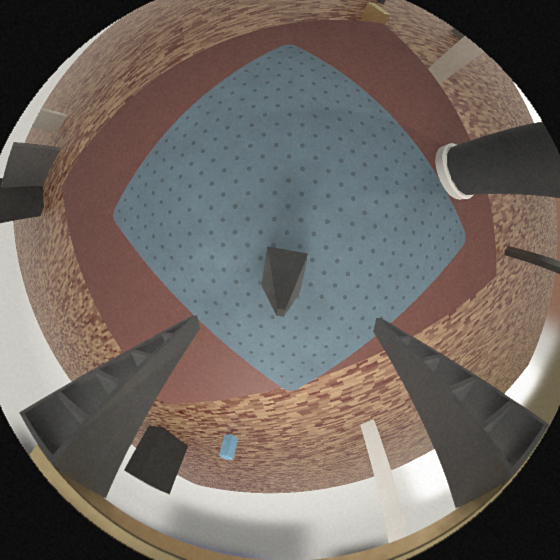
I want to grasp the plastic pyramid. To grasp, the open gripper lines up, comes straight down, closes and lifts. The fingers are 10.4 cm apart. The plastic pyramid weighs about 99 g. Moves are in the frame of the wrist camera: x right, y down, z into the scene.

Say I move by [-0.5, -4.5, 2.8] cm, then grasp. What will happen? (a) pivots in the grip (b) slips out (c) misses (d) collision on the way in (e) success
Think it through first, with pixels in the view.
Open fingertips: [207, 252] and [351, 253]
Their height above the table: 9.8 cm
Way in: clear.
Between the pads: nothing. They close 2.4 cm to the side of it.
Answer: c

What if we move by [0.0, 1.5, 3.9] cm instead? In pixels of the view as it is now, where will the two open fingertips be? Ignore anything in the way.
[219, 331] and [350, 333]

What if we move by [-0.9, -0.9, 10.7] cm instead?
[229, 294] and [321, 296]

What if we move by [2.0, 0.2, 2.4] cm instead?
[239, 318] and [382, 318]

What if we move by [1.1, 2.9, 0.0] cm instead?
[219, 367] and [384, 366]
